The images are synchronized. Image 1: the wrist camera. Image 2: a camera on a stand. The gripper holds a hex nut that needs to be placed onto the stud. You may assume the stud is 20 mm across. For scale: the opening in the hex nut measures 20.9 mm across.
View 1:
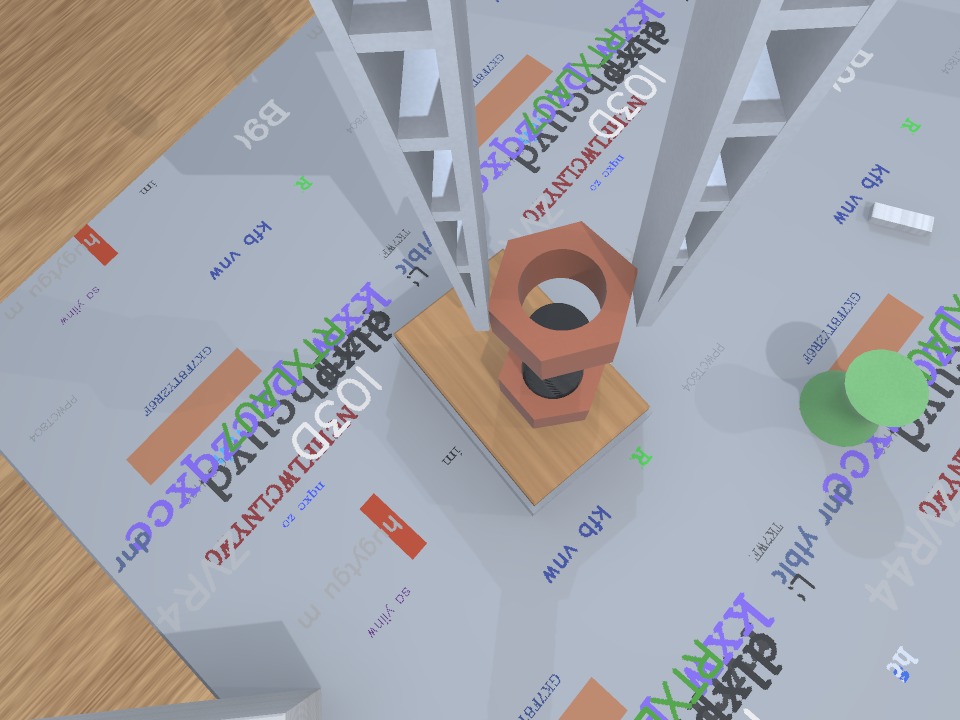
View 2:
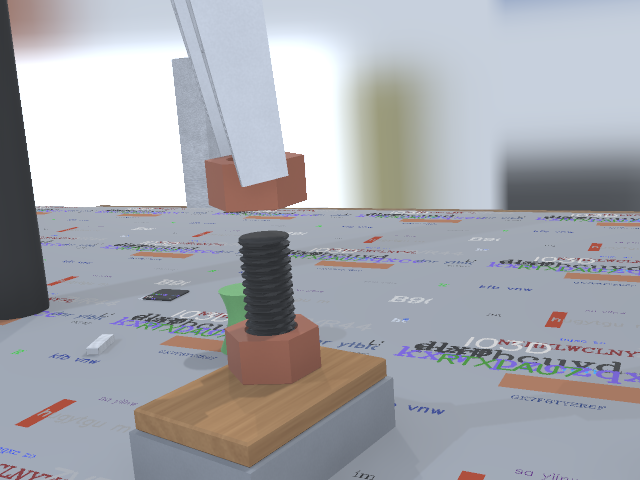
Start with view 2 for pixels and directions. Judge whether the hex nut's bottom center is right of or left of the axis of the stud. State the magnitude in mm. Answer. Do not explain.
Left, 1.1 mm

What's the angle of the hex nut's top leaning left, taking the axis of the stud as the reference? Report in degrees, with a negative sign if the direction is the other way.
0

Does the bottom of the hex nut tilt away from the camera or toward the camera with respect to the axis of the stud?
Away

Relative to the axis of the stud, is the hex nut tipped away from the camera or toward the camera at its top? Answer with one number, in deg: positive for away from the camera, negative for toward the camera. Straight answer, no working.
-2
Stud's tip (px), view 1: (558,333)
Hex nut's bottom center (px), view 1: (560,314)
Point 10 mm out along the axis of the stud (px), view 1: (560,321)
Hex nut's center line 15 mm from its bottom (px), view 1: (561,292)
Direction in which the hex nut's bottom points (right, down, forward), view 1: [0.10, 0.28, 0.96]
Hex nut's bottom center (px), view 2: (257,202)
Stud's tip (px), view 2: (263,235)
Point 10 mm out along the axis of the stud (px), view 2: (261,209)
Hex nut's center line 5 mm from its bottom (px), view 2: (256,189)
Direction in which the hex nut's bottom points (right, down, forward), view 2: [0.06, 0.97, 0.23]
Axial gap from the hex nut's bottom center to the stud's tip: 12.5 mm
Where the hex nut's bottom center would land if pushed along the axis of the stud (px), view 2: (260,235)
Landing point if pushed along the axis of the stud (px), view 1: (558,330)
